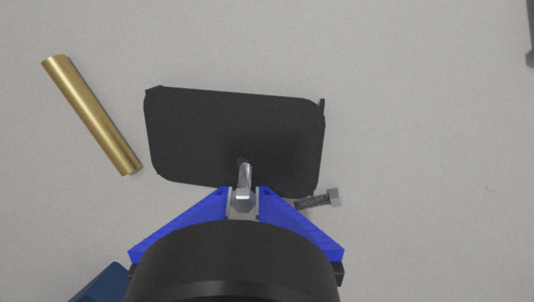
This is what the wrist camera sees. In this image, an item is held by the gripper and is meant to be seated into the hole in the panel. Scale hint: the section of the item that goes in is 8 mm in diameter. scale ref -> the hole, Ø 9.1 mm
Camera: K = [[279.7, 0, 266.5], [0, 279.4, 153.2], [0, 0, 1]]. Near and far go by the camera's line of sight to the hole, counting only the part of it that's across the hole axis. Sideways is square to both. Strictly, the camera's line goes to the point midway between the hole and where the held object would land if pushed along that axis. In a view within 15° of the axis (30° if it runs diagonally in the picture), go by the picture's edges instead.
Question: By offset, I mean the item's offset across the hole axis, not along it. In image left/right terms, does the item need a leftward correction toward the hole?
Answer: Yes
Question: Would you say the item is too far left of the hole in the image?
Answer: No
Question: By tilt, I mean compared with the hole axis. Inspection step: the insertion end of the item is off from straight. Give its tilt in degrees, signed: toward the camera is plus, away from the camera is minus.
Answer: 2°
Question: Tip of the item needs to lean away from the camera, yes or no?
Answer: Yes
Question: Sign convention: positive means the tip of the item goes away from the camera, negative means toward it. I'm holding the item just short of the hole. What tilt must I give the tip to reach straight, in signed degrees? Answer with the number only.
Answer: 2
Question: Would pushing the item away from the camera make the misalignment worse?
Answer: No
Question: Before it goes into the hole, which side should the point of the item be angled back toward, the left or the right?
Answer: It should be angled back toward the right.
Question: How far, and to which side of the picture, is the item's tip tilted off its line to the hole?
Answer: 15° to the left
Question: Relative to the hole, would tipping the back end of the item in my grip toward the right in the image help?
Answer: No
